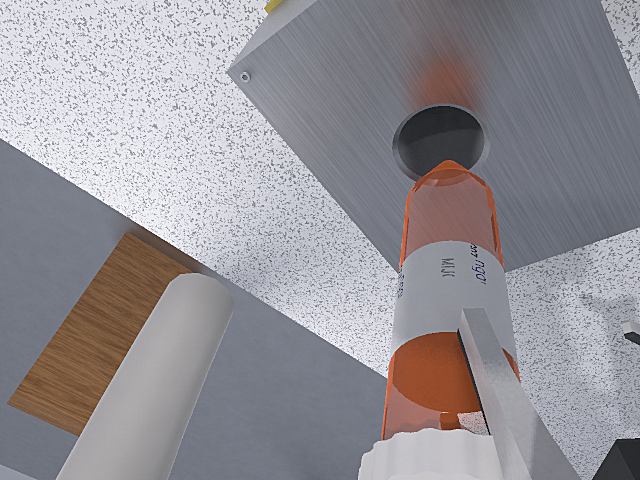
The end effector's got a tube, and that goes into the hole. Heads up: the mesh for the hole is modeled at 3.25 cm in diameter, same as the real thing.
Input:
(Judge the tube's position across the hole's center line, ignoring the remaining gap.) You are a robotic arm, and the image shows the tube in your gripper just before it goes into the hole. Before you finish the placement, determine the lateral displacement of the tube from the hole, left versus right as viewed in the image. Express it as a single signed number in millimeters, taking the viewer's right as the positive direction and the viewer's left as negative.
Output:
+2.9 mm
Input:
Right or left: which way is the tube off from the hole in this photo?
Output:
It's off to the right.
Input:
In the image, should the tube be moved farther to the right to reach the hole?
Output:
No
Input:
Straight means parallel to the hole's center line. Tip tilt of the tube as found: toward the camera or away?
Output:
As found, the tip is tilted 4° away from the camera.
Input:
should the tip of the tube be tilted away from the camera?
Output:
no
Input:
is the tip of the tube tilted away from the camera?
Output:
yes
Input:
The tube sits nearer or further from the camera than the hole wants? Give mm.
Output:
Further, 5.1 mm.
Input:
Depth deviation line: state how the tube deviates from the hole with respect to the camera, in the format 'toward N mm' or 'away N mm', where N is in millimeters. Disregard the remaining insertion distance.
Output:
away 5.1 mm
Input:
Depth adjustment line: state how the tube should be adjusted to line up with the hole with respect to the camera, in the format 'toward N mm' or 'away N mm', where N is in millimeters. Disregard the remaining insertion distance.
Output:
toward 5.1 mm
